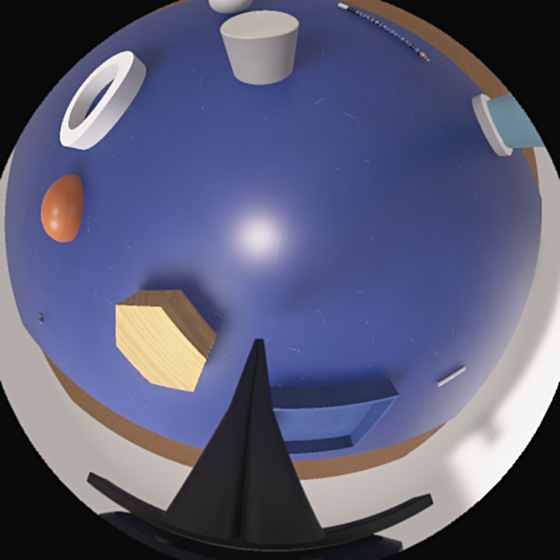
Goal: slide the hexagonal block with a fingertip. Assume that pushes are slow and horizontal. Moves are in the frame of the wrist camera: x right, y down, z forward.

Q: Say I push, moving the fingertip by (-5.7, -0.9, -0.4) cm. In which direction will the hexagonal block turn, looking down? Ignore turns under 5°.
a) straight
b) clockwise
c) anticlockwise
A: c

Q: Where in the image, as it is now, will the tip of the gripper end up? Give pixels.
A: (174, 323)

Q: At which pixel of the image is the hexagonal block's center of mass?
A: (162, 342)

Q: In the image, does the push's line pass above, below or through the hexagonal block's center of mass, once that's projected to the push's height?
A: Above it

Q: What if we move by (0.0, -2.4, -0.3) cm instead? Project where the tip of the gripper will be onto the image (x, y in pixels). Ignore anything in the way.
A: (258, 303)
